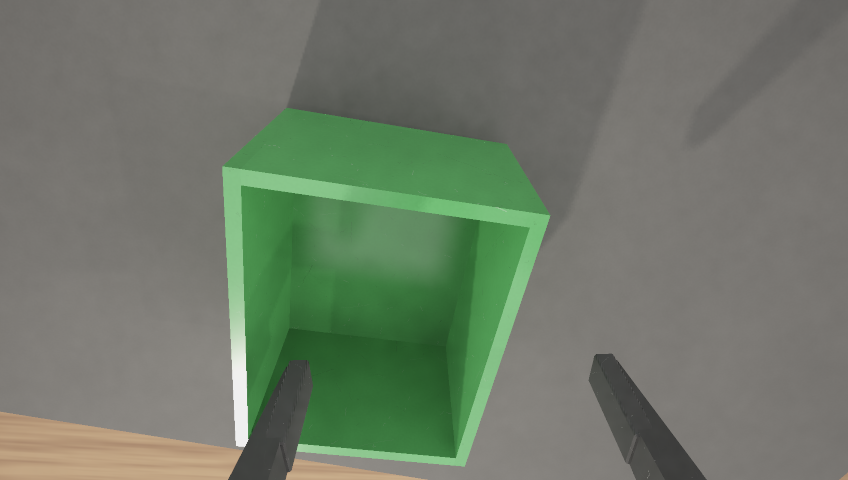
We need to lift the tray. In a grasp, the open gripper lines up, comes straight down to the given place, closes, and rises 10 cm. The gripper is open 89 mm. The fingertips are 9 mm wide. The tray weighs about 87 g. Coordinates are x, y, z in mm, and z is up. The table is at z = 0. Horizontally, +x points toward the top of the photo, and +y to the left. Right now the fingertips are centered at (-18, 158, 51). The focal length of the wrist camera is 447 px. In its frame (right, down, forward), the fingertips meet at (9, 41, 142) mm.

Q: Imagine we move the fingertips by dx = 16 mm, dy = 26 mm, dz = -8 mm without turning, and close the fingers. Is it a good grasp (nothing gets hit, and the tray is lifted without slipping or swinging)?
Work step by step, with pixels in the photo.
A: Open fingertips: (228, 316) and (511, 310)
Their height above the table: 43 mm
Way in: clear.
The fingers overlap it by 15 mm from their tips.
Width at the pads: 79 mm
Once gripped, the pads press on it about 10° from head-on.
Weight: about 87 g
Center of mass: (377, 280), 1 mm horizontally from the middle of where it's gripped
The pads can hold that.
Answer: Yes.

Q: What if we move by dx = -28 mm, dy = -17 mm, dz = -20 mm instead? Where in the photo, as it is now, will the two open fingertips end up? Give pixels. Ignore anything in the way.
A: (375, 387) and (605, 382)

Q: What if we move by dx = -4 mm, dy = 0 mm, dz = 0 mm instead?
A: (312, 381) and (588, 375)

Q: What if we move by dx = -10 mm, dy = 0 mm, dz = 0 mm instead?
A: (315, 395) and (585, 389)
